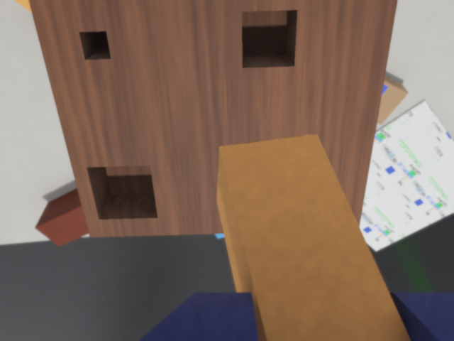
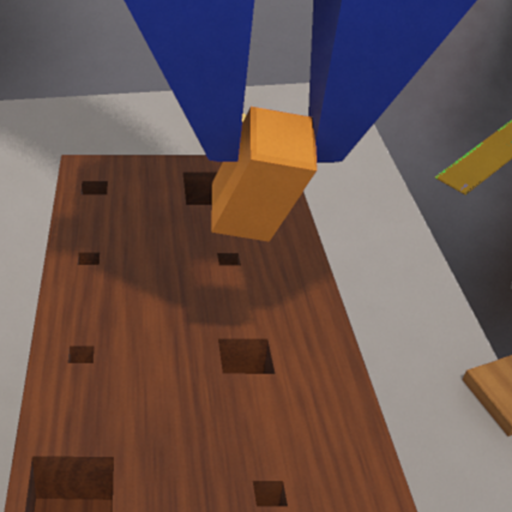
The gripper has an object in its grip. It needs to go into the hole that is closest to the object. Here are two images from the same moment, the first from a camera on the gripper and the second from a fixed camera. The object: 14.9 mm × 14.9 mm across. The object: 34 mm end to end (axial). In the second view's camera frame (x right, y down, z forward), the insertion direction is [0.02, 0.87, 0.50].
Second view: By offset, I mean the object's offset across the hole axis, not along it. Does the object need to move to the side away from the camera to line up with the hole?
Yes
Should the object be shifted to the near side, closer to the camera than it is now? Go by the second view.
No
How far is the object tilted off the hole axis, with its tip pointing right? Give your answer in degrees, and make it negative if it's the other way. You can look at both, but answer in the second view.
-15
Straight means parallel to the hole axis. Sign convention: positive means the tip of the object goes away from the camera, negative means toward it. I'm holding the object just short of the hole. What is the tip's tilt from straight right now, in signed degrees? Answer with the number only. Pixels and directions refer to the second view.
25
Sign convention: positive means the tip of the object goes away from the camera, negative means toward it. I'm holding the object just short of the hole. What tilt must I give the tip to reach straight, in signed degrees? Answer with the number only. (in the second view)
-25
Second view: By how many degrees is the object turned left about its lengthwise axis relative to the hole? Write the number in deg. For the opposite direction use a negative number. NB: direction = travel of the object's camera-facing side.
2
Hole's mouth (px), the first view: (268, 40)
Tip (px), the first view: (261, 165)
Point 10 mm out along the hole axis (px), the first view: (272, 46)
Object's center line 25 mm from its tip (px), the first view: (311, 322)
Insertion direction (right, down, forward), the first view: [0.00, -0.47, 0.88]
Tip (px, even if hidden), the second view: (239, 213)
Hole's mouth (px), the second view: (245, 355)
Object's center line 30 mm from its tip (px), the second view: (278, 146)
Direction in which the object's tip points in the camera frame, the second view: [-0.15, 0.54, 0.83]
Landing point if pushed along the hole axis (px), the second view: (226, 379)
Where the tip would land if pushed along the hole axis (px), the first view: (245, 76)
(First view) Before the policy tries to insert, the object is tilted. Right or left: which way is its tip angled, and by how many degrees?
Left, 11 degrees
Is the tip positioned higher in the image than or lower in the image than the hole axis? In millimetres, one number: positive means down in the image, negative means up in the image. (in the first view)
10.5
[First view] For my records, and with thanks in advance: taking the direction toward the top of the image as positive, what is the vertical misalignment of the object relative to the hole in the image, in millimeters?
-10.5 mm
